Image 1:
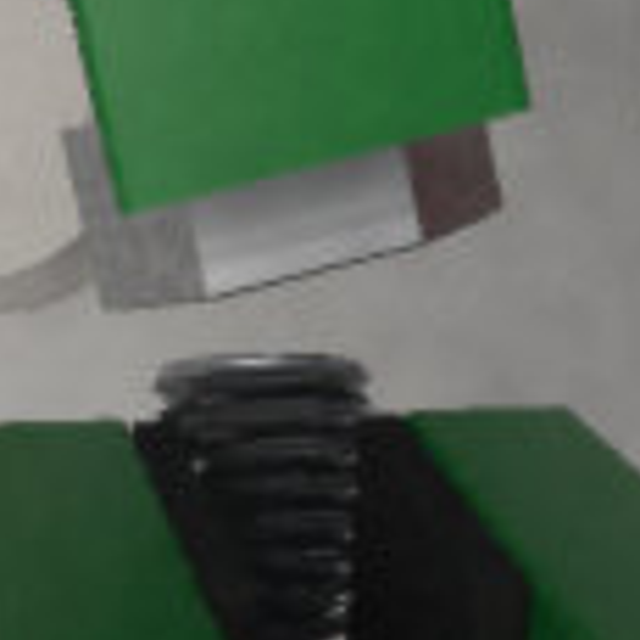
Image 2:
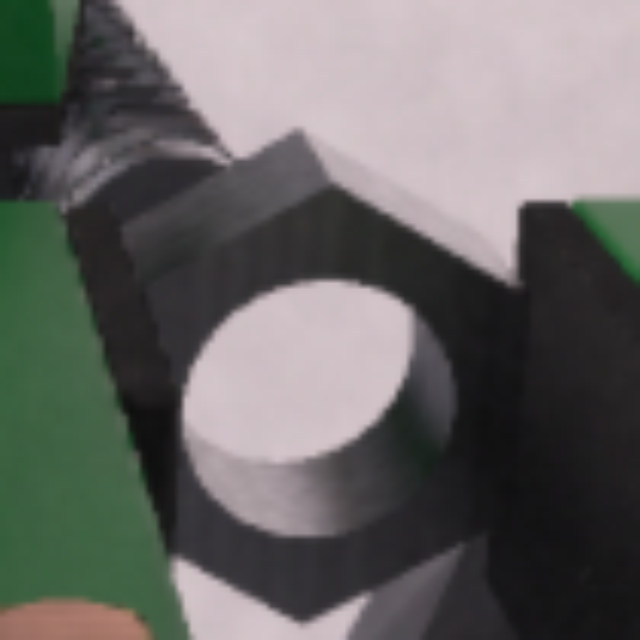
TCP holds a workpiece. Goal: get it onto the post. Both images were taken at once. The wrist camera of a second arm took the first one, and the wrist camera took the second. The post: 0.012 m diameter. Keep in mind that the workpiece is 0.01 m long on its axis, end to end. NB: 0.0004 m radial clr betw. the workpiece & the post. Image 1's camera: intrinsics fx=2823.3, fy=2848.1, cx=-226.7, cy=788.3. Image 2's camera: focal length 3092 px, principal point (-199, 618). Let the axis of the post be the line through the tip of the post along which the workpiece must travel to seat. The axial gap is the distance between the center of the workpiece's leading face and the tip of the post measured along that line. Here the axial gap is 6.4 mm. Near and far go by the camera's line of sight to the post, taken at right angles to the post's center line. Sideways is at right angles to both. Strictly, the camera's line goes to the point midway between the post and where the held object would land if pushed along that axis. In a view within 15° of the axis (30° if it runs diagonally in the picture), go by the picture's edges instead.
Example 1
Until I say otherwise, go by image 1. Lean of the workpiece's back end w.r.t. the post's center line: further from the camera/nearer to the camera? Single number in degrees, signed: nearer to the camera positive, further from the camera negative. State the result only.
15
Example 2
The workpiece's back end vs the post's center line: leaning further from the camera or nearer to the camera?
Nearer
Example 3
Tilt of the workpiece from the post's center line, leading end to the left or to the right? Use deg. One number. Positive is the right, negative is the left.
13
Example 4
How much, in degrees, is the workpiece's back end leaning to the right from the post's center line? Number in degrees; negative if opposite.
-13
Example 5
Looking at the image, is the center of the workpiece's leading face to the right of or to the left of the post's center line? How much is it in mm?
2.1 mm right
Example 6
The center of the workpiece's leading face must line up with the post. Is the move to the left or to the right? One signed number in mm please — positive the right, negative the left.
-2.1
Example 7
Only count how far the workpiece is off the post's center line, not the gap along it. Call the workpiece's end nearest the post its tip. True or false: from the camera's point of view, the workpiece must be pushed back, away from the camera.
False
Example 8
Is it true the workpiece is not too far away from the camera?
No
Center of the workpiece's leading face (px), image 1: (301, 263)
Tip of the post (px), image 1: (261, 368)
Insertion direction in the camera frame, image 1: [-0.01, 1.00, -0.01]
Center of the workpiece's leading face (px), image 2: (285, 342)
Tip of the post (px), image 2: (158, 249)
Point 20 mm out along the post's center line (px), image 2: (307, 464)
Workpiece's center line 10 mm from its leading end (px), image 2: (317, 409)
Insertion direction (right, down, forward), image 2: [-0.25, -0.59, 0.77]
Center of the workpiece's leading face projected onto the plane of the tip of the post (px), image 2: (238, 278)
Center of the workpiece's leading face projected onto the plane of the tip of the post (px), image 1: (300, 381)
